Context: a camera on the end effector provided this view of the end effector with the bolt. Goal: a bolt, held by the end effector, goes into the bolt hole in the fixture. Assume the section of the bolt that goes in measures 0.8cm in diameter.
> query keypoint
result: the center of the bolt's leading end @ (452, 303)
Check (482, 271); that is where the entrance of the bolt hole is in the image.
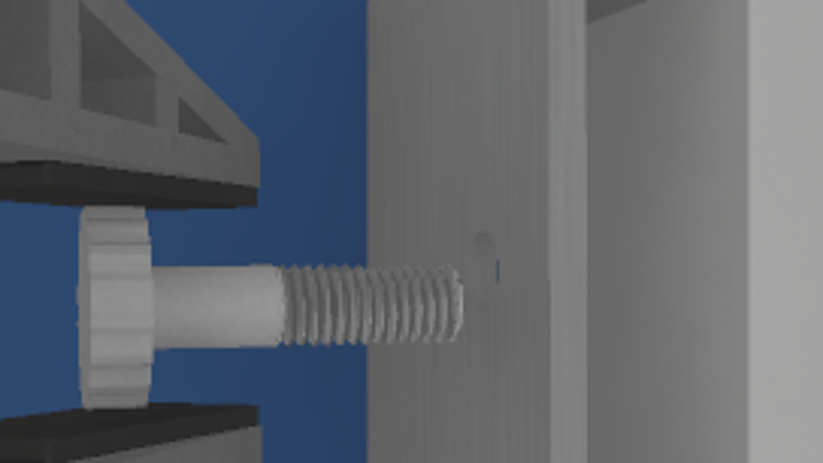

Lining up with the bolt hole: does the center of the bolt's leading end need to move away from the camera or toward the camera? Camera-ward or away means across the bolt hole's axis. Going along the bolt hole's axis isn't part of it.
Away

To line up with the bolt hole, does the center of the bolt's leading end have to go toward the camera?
No

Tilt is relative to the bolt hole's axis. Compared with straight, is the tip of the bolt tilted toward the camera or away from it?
The tip is tilted 4° toward the camera.

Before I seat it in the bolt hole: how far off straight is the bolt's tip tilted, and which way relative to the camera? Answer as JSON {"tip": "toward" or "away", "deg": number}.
{"tip": "toward", "deg": 4}

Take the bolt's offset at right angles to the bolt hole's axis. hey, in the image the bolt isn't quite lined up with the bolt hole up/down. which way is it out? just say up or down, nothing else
down

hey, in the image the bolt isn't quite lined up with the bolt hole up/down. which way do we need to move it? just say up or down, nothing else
up

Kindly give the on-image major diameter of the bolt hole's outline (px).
80 px

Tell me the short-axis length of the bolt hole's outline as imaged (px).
32 px

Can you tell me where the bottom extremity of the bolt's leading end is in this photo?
(452, 342)

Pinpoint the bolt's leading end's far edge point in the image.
(440, 303)

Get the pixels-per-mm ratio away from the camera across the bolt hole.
4.0

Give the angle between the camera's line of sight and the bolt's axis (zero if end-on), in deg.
72 degrees

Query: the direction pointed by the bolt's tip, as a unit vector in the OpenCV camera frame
[0.95, -0.01, 0.31]

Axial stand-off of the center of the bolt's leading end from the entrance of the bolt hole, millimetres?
4.0 mm

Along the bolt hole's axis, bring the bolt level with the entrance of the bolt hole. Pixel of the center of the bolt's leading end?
(488, 303)

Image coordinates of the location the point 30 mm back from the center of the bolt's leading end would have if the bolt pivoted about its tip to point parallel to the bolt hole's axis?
(149, 304)
